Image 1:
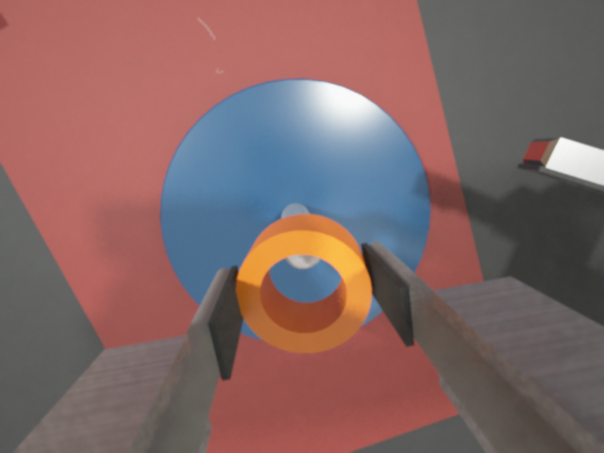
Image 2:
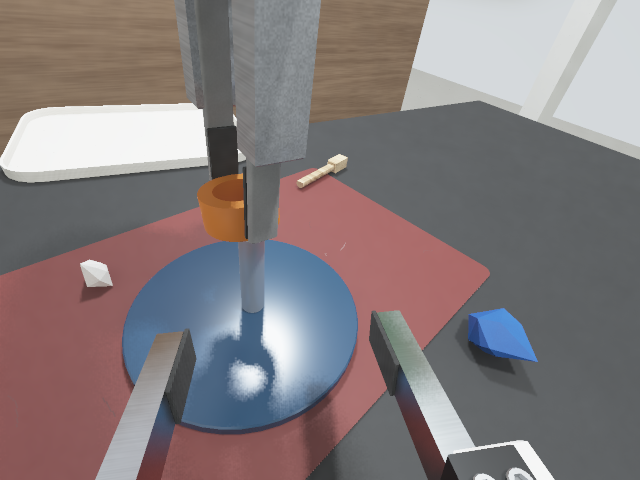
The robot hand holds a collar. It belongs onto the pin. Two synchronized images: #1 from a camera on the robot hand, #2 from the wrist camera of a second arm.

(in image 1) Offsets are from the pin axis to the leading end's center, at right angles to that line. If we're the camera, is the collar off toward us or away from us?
away from us
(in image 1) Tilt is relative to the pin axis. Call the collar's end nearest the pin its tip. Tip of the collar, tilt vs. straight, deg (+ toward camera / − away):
2°
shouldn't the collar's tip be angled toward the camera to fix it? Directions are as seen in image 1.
no
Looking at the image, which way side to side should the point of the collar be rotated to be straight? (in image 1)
Left
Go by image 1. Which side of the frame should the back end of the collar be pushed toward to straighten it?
Right
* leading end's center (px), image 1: (305,269)
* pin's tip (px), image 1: (303,250)
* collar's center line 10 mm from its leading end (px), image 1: (304,282)
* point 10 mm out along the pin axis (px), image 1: (305,259)
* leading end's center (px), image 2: (243,221)
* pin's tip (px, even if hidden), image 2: (251,232)
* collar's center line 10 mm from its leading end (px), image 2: (240,204)
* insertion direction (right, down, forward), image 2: [-0.11, 0.77, 0.63]
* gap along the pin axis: 8.3 mm
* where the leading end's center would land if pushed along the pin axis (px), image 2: (243,233)
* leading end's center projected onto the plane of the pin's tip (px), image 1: (304,261)
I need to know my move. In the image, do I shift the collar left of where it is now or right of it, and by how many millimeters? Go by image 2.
Right of it, 4.1 mm
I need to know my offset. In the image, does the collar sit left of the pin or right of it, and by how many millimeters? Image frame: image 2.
Left of it, 4.1 mm
